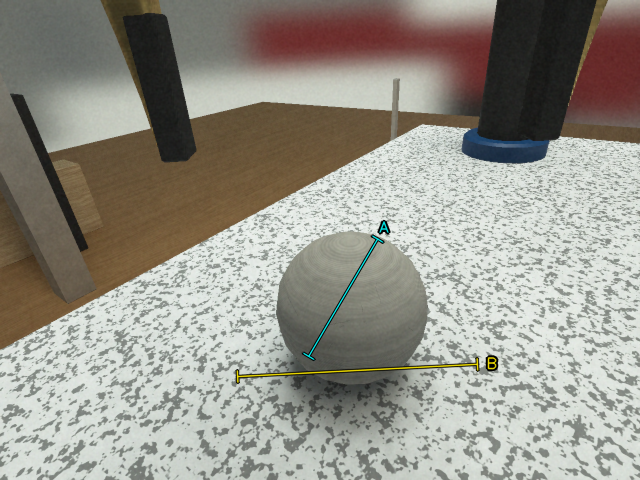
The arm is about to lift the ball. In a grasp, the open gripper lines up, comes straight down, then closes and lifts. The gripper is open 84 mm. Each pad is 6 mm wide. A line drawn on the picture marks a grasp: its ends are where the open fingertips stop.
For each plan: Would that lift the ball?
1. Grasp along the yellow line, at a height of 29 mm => No.
